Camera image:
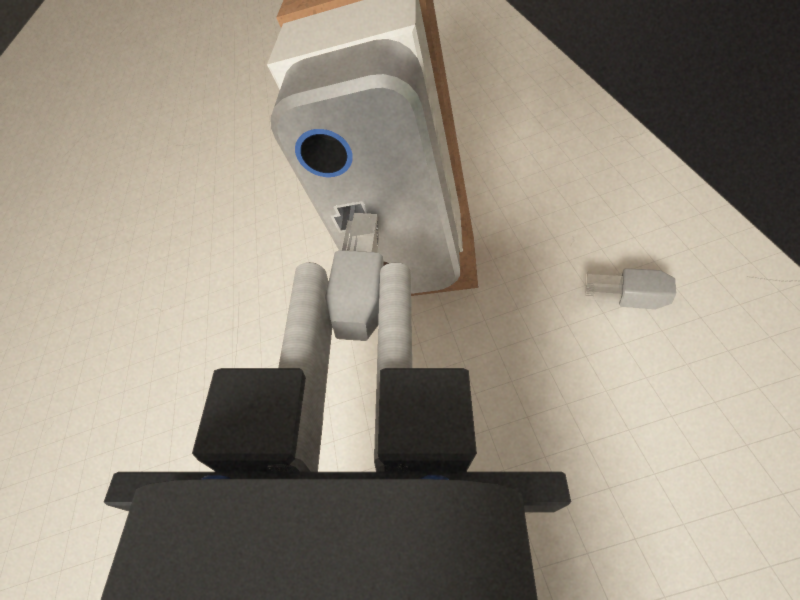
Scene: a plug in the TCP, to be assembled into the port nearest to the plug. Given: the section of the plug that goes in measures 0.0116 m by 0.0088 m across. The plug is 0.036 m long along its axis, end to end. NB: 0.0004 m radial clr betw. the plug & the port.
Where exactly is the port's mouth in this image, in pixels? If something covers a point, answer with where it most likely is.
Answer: (355, 220)
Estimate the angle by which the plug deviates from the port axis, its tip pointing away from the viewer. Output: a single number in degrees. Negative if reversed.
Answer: -1
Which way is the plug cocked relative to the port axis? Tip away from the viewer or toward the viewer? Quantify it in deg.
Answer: 1° toward
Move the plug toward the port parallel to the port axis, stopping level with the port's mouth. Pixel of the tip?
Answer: (367, 223)
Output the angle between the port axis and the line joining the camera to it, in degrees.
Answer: 46
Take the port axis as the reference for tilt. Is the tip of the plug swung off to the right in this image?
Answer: Yes.
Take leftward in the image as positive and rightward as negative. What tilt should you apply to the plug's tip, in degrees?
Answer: 3°
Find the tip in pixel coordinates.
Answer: (367, 226)
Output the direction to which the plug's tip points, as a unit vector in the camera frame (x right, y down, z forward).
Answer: [0.08, -0.83, 0.55]
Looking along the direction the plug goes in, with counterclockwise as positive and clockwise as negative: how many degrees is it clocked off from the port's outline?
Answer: -15°
